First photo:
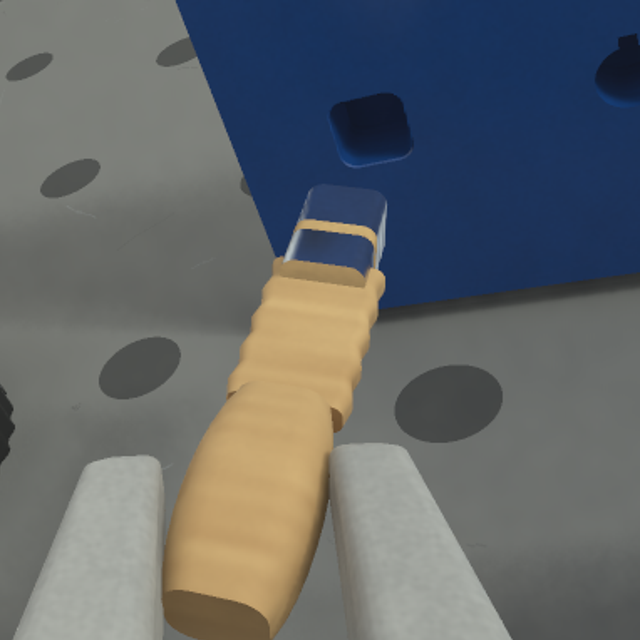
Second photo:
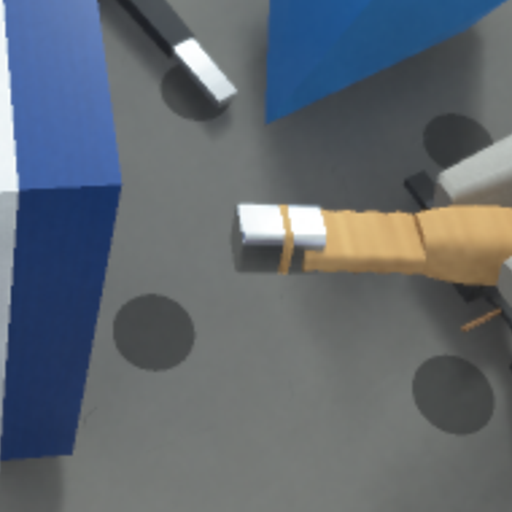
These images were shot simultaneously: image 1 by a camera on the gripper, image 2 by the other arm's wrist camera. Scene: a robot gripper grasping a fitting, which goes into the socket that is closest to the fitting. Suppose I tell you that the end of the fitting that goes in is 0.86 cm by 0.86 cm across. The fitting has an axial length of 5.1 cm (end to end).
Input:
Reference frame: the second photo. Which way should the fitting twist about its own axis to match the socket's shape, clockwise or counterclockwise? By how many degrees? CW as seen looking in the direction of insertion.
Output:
Counterclockwise, 16.7 deg
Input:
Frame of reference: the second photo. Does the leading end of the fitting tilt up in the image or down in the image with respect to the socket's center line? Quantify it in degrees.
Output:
Up, 4.9 deg
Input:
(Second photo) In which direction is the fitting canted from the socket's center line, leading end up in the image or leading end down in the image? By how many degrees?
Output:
Up, 4.9 deg
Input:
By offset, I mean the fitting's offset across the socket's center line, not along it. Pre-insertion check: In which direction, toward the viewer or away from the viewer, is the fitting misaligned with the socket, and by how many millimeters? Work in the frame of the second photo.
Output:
Toward the viewer, 3.7 mm
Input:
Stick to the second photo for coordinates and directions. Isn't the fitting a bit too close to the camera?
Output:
Yes
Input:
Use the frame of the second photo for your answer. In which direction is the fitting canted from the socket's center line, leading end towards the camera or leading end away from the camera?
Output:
Away
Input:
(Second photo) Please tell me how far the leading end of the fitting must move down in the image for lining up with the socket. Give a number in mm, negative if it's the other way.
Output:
3.0
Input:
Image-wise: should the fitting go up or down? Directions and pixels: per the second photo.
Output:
Down
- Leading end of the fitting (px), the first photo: [347, 217]
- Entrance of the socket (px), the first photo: [370, 131]
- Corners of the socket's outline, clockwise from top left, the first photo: [325, 106], [398, 90], [415, 155], [344, 169]
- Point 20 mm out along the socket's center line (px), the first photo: [354, 224]
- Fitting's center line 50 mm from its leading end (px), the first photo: [218, 610]
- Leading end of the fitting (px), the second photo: [236, 238]
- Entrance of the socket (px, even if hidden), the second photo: [74, 267]
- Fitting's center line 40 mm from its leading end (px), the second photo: [483, 245]
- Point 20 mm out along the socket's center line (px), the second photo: [199, 259]
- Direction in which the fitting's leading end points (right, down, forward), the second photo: [-0.99, -0.04, -0.10]
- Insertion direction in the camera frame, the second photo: [-0.99, 0.03, -0.16]
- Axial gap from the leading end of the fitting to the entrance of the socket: 25.3 mm
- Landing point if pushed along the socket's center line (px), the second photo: [75, 247]
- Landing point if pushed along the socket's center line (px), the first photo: [369, 97]
